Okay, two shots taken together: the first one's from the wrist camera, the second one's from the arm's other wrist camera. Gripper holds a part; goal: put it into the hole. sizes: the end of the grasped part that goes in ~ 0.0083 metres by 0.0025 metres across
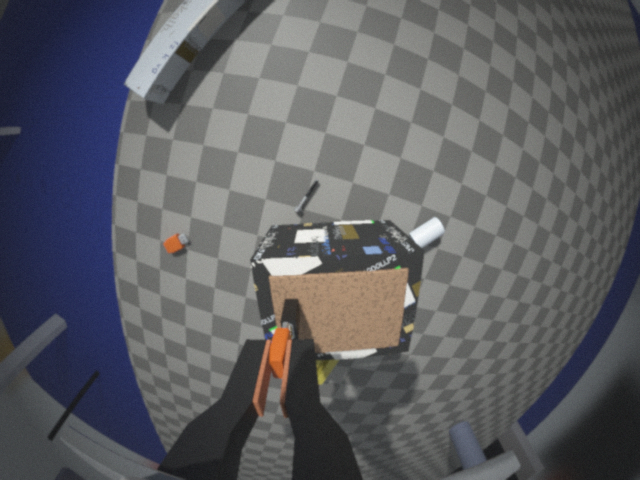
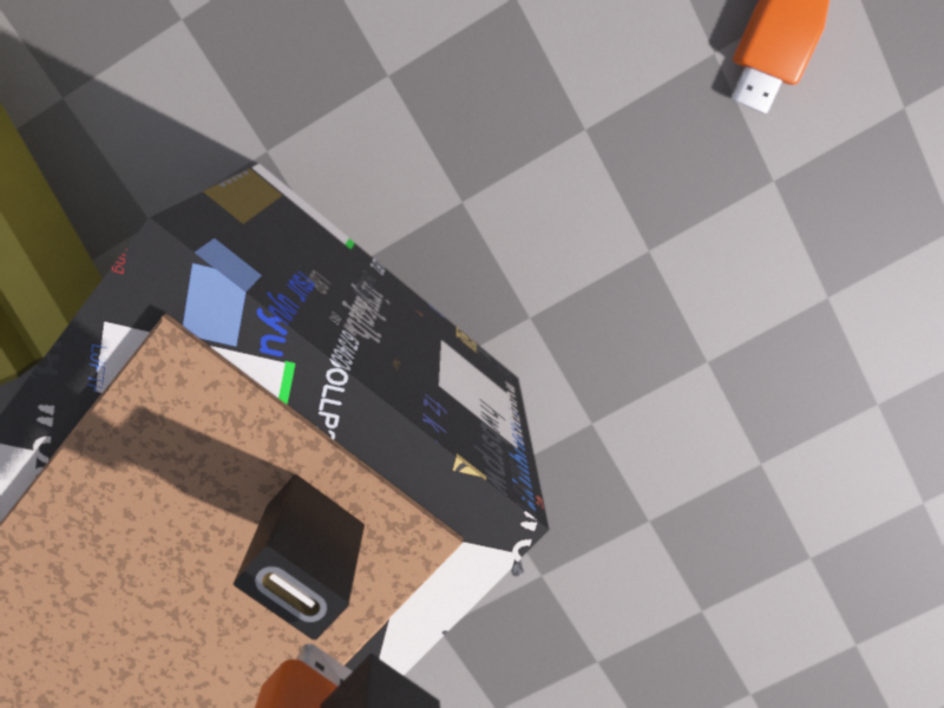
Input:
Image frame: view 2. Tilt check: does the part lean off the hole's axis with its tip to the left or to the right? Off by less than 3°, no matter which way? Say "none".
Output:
none
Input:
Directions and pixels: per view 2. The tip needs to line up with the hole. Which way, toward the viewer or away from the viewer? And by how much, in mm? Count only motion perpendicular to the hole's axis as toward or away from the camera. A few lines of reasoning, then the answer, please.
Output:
View 2: tip at (328, 665), hole at (291, 594)
View 1: tip at (286, 328), hole at (289, 331)
Let g be the gap along the axis, d the offset away from view 2's camera, and s the offset to the right in view 2
s ≈ 6.6 mm
In view 2 it looks 6.7 mm out along the axis: 0.58 g + 0.82 d - 0.04 s = 6.7
In view 1 it looks -1.1 mm out along the axis: 0.64 g - 0.47 d - 0.61 s = -1.1
Solving: g = 7.1 mm, d = 3.5 mm
=> toward, 3.5 mm
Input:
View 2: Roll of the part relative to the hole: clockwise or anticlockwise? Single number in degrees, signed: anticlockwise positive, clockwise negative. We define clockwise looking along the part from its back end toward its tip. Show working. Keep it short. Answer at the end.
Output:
Across its tip, its midline runs from (301, 646) to (355, 683)
Matched to the hole, that would run from (301, 646) to (355, 683)
So it's rolled about 0°
=> 0
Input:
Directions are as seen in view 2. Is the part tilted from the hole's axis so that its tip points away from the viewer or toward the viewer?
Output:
away
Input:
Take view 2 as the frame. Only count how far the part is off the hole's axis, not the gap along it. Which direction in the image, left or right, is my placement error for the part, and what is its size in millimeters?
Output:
Right, 6.6 mm
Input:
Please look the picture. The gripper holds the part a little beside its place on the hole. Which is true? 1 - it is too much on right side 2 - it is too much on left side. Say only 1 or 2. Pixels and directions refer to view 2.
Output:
1
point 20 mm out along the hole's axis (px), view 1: (285, 361)
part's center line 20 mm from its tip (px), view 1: (279, 361)
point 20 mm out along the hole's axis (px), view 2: (256, 705)
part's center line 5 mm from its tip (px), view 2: (323, 691)
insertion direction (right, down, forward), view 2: [-0.02, -0.31, 0.95]
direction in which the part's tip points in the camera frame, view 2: [-0.04, -0.26, 0.96]
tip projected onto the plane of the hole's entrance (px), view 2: (336, 628)
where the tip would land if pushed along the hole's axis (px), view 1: (288, 319)
